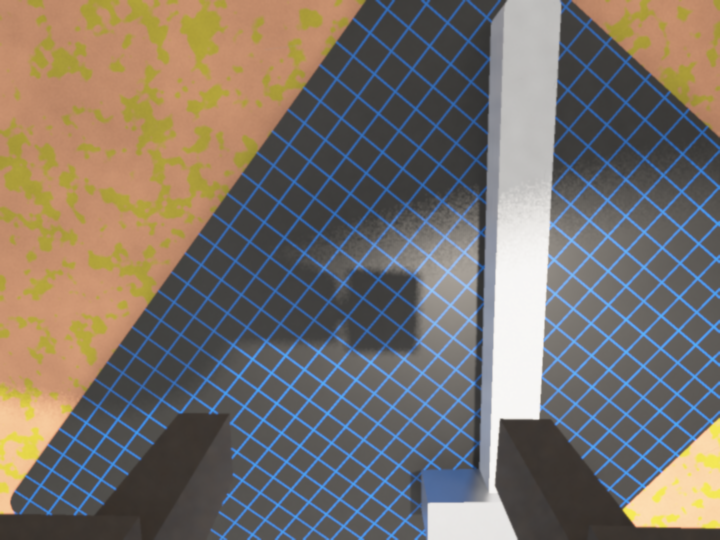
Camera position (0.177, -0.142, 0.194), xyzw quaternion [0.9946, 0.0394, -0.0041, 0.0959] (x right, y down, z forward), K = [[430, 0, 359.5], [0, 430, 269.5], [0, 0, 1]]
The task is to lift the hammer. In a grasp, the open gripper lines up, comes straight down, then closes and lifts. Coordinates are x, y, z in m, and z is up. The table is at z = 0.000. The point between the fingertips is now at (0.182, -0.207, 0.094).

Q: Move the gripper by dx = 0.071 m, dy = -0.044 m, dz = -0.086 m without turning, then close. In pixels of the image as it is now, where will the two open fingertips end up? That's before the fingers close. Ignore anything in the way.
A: (437, 431) and (579, 434)

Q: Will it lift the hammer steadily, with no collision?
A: Yes.

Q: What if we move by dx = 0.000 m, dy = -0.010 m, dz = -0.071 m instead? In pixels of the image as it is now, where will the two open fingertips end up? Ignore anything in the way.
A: (284, 365) and (442, 368)

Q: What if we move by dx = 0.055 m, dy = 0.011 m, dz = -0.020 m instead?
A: (438, 386) and (665, 389)
